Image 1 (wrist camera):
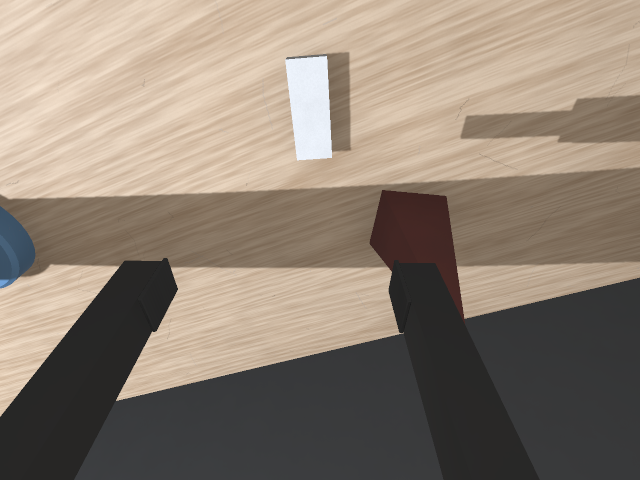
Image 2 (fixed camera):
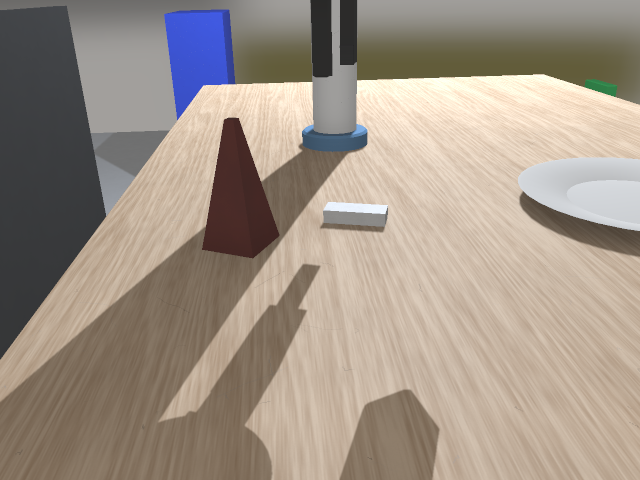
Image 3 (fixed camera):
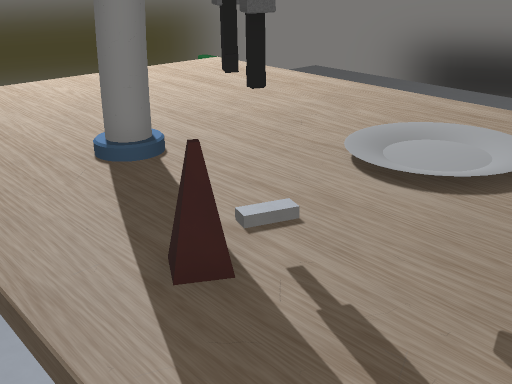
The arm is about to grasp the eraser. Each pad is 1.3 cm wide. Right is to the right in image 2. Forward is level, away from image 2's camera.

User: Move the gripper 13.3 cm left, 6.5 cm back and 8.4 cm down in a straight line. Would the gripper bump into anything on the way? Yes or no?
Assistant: Yes
